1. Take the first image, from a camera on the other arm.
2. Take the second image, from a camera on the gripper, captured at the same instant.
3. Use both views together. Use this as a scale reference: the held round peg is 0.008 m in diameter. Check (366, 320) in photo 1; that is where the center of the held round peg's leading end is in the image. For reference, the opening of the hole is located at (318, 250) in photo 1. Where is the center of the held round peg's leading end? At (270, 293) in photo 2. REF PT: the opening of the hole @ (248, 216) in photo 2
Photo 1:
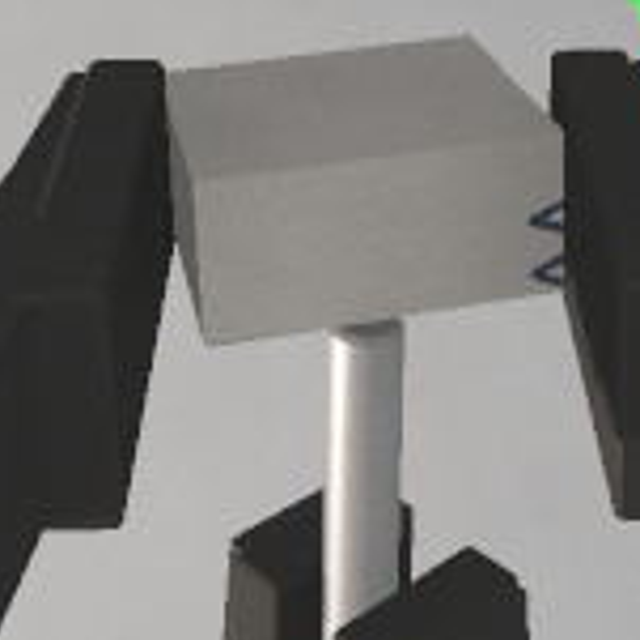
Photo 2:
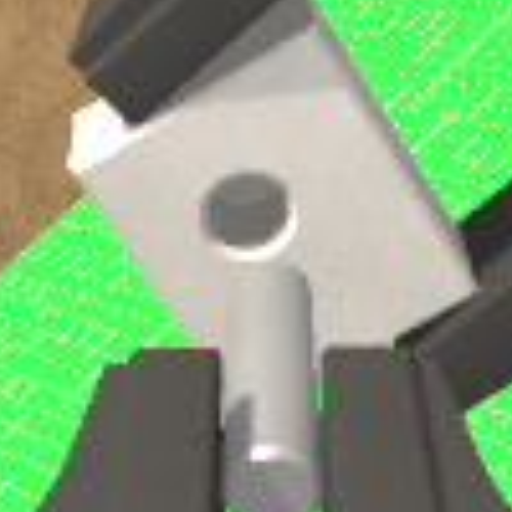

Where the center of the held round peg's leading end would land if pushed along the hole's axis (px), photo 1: (362, 240)
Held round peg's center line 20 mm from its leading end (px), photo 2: (271, 386)
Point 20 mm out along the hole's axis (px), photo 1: (328, 432)
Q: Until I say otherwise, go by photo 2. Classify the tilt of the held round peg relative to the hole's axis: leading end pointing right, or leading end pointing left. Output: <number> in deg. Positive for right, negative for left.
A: +2
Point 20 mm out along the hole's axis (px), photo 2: (257, 305)
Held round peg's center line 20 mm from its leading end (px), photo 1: (362, 496)
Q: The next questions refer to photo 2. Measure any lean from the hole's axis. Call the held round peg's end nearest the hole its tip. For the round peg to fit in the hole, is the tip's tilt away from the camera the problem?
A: Yes
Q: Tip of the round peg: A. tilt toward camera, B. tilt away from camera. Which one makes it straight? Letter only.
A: A
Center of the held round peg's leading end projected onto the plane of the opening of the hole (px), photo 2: (265, 255)
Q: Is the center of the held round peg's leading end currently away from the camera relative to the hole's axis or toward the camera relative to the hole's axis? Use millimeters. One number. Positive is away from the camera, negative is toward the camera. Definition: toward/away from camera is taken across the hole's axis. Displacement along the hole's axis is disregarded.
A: +4.6
